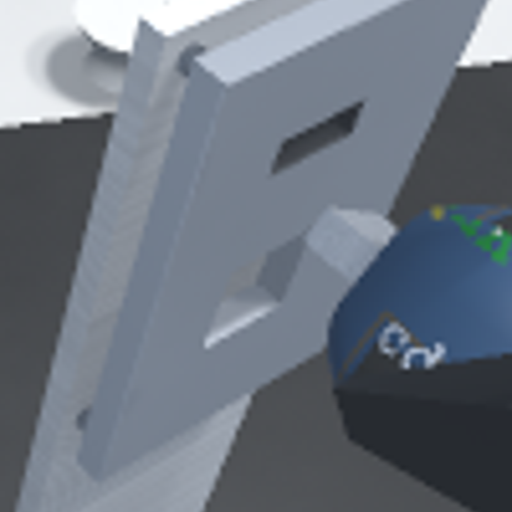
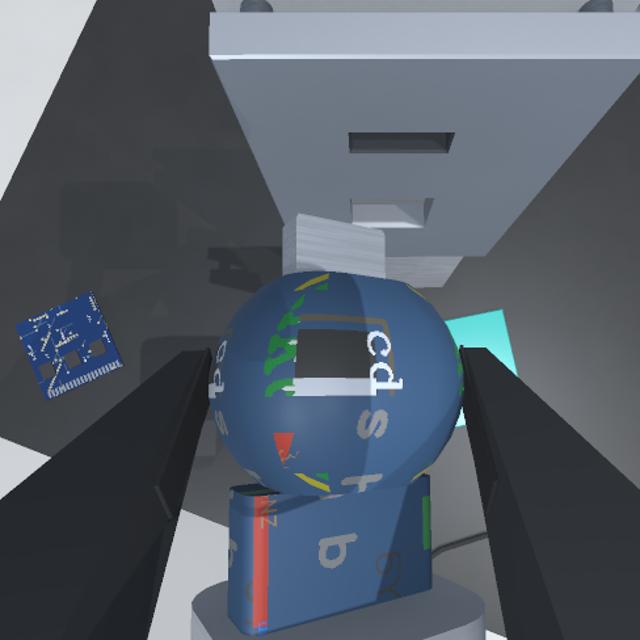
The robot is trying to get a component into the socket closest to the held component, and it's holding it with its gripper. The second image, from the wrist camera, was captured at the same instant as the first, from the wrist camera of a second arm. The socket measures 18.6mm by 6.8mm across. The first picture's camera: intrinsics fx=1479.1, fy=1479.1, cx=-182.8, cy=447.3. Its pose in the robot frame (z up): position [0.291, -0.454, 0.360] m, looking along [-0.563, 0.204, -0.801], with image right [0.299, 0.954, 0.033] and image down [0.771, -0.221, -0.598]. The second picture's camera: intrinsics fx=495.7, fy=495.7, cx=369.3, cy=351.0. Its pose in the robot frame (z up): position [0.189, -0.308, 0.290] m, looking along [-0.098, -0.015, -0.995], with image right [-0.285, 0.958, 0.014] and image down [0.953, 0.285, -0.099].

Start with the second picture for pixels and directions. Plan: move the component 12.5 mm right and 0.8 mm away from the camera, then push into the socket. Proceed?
No. Roll the component 31.3° counterclockwise, as seen from its rear end. Then make that move, and guide it straight in.

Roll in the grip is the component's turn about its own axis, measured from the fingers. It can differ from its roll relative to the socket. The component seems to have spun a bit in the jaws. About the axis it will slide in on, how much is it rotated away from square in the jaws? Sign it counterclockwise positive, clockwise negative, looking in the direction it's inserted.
-31.3°

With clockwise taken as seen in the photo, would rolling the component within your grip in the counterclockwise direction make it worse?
No
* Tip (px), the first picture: (340, 225)
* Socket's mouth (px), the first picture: (317, 138)
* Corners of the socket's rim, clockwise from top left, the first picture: (283, 143), (363, 101), (350, 133), (271, 175)
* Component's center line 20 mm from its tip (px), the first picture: (439, 306)
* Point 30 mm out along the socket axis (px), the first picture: (459, 249)
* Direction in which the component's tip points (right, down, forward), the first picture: [-0.57, -0.67, 0.48]
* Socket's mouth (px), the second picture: (400, 143)
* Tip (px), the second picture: (334, 227)
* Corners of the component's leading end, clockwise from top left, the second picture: (285, 223), (298, 213), (382, 230), (365, 239)
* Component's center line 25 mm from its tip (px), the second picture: (335, 361)
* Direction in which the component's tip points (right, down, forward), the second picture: [-0.01, -1.00, 0.10]
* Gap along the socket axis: 16.5 mm
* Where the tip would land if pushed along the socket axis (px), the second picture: (334, 142)
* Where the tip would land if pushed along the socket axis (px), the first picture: (263, 163)
